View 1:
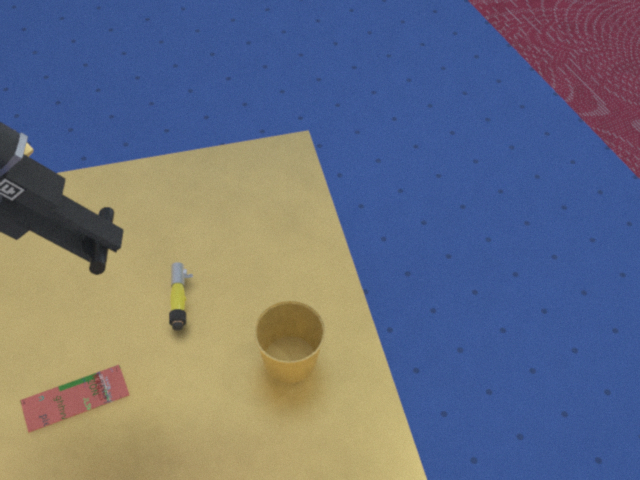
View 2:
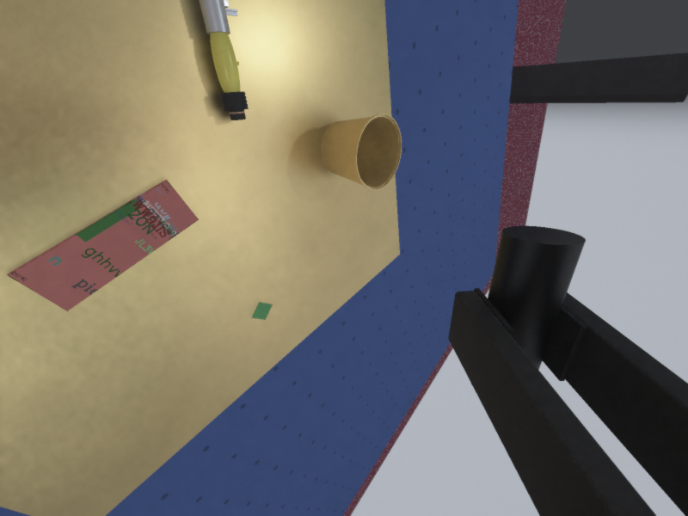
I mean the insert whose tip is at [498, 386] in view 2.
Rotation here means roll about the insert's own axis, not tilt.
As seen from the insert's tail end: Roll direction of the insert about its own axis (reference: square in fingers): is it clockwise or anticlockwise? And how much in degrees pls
clockwise, 24°
